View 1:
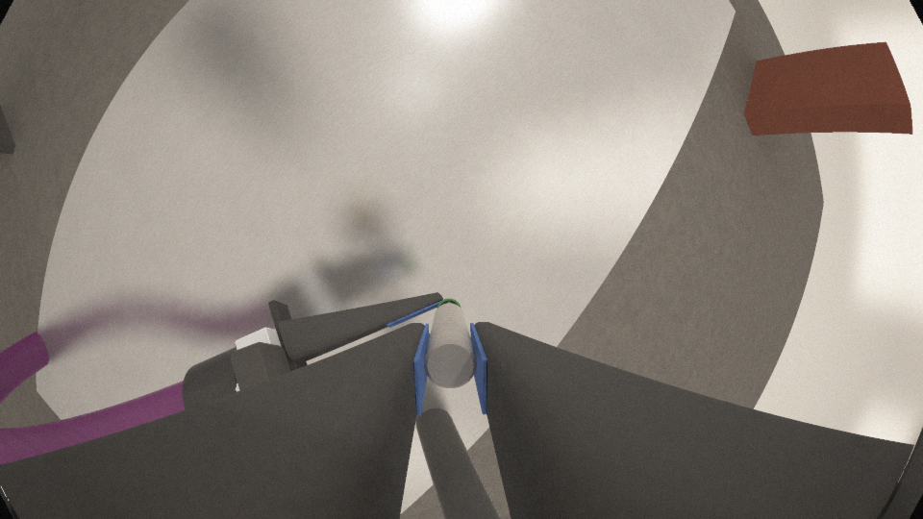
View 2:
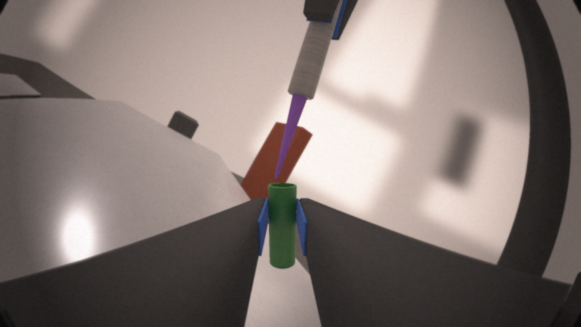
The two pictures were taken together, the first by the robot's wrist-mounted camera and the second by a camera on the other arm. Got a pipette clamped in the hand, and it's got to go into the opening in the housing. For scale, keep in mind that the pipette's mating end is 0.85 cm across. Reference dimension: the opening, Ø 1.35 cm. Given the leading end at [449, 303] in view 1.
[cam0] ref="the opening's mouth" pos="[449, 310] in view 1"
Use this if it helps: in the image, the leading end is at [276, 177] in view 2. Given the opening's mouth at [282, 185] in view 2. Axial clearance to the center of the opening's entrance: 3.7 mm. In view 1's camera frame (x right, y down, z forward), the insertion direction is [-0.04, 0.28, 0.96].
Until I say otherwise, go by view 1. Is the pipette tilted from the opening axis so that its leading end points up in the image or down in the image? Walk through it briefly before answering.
Leading end at [449, 303]
50 mm back along its center line: [449, 318]
If it were straight, that would be at [449, 288]
The difference has a component of 29.7 px down in the image
At about 2.02 px/mm, that's 29.7 / 2.02 = 14.7 mm
Its rear end leans asin(14.7 / 50) = 17° that way, so its leading end points up in the image
Answer: up
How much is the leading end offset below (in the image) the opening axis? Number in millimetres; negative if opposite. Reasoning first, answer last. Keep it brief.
Leading end at [449, 303], opening at [449, 310]
Gap along the axis ≈ 3.7 mm
Pushed straight in, it lands at [449, 304]
Its miss has a component of 6.1 px up in the image
Scale that way ≈ 1.52 px/mm
Offset = 6.1 / 1.52 = 4.0 mm
Answer: -4.0
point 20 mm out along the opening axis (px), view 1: [449, 306]
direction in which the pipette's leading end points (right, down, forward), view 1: [-0.04, -0.01, 1.00]
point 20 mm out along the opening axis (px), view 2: [282, 149]
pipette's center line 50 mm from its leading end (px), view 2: [301, 92]
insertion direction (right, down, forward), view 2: [-0.01, 1.00, 0.07]
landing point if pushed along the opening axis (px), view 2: [276, 184]
